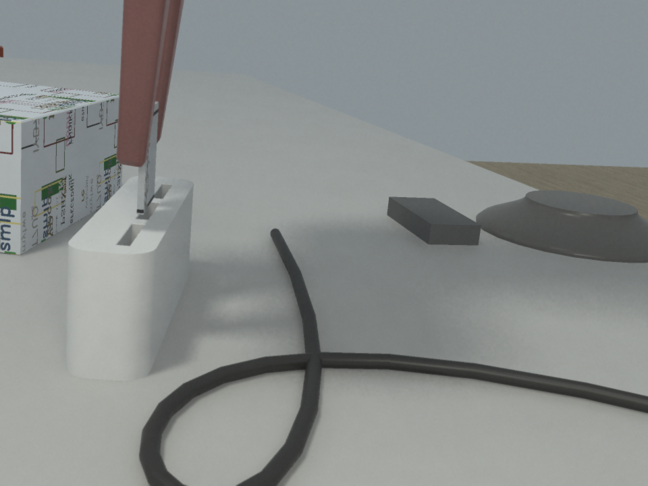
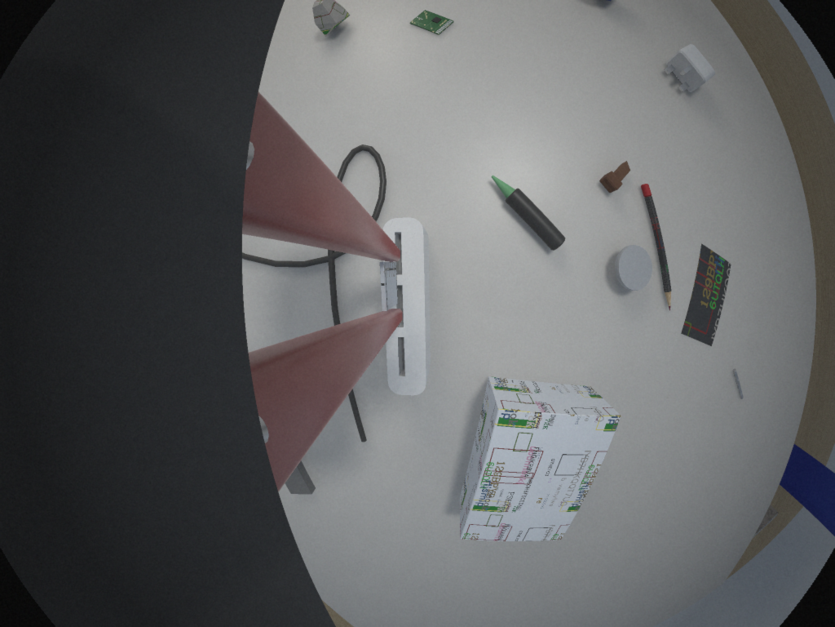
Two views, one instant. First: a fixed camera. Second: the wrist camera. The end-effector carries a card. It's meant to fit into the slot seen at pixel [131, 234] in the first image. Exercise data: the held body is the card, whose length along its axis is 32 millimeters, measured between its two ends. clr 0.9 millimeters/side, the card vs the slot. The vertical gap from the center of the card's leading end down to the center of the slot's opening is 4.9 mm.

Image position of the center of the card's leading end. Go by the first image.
x=145, y=206
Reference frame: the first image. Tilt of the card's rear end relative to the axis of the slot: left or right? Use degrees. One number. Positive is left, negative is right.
0
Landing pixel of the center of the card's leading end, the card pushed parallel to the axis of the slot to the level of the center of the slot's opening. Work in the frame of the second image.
x=396, y=282
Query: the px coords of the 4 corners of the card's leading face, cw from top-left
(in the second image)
x=392, y=262, x=396, y=262, x=398, y=302, x=394, y=303
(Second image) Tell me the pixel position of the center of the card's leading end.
x=395, y=282
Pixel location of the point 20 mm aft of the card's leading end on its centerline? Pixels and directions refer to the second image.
x=388, y=285
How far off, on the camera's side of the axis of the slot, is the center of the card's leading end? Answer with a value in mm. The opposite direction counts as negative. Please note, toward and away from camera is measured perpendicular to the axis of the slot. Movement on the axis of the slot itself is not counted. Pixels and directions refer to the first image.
-16.8
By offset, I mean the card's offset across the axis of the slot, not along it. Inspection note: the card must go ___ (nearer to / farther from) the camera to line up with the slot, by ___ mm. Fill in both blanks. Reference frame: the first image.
Nearer to, 16.8 mm
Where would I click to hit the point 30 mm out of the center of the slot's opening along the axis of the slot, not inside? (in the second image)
x=387, y=251
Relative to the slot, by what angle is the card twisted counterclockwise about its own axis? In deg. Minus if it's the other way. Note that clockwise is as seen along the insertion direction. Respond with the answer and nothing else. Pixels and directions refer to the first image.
1
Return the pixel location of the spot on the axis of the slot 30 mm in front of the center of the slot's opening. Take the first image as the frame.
x=135, y=135
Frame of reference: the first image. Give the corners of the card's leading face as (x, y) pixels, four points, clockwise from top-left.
x=147, y=197, x=154, y=198, x=143, y=214, x=136, y=214
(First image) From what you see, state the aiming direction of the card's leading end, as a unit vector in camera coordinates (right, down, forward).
[-0.10, 0.96, 0.26]
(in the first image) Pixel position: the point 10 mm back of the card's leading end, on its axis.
x=147, y=175
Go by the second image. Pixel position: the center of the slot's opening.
x=398, y=253
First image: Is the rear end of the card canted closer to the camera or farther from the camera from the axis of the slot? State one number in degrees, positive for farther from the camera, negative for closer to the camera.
0
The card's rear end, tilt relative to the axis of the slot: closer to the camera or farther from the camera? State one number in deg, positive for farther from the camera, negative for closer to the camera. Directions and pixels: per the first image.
0
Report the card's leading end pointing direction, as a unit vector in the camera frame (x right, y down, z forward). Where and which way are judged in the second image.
[0.11, -0.16, 0.98]
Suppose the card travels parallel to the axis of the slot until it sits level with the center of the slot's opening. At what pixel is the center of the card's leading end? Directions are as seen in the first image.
x=145, y=220
